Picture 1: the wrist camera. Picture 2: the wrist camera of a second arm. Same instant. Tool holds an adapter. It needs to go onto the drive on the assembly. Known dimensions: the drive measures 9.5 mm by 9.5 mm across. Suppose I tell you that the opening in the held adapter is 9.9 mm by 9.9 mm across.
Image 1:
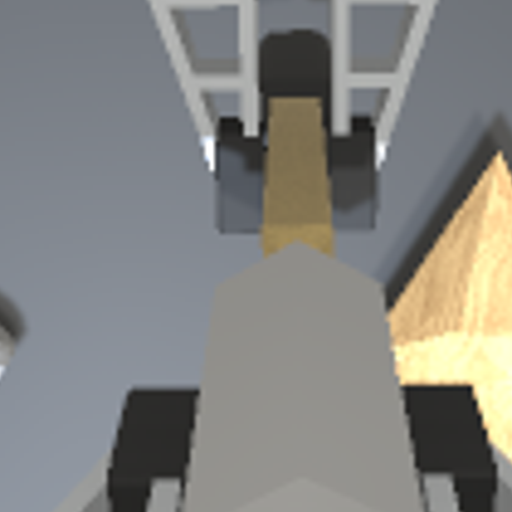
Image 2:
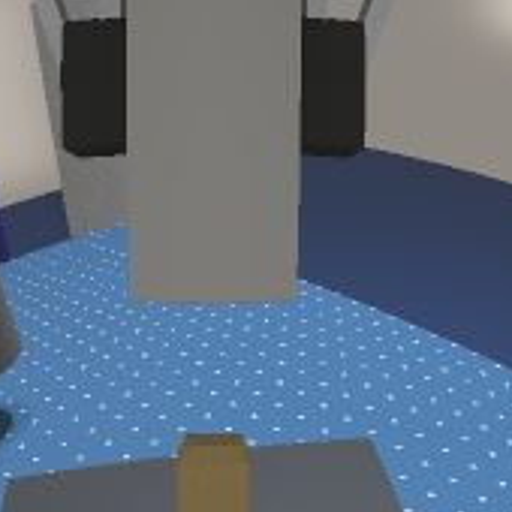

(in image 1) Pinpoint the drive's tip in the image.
[297, 264]
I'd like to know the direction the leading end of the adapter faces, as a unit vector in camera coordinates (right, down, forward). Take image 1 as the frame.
[-0.03, -0.46, 0.89]
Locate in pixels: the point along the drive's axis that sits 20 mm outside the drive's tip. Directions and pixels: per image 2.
[213, 288]
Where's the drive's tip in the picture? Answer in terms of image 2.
[213, 439]
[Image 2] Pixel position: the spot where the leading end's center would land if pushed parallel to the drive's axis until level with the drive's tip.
[213, 439]
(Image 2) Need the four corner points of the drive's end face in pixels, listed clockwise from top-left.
[184, 431], [241, 431], [244, 448], [182, 448]
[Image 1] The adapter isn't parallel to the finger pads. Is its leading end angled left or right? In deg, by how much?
0 degrees
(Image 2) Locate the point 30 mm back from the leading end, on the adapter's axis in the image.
[213, 65]
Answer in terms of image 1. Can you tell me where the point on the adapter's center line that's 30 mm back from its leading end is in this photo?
[301, 467]
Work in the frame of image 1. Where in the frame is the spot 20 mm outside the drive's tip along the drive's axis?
[299, 330]
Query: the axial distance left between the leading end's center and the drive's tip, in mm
19 mm
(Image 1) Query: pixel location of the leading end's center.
[299, 326]
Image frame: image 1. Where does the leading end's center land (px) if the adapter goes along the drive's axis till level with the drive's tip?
[297, 264]
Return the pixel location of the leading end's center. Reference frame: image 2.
[213, 297]
